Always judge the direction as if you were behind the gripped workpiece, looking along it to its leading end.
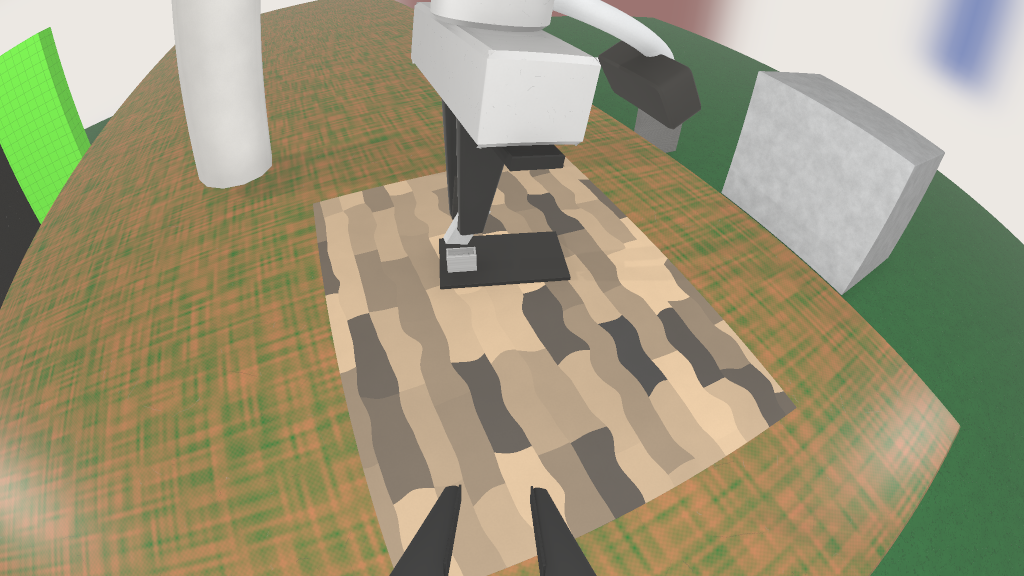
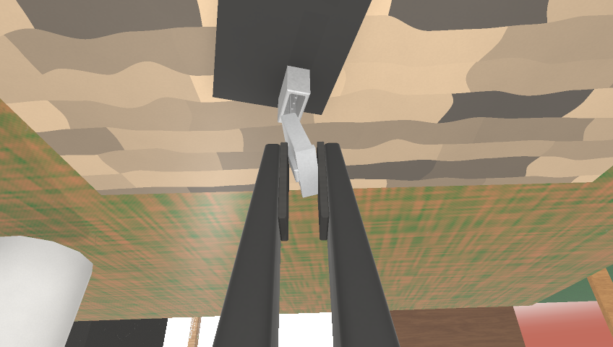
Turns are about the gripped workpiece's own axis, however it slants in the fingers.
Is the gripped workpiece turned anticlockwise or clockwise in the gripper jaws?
Anticlockwise

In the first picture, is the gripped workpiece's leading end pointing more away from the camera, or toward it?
Away

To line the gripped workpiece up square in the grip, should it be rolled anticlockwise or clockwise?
Clockwise
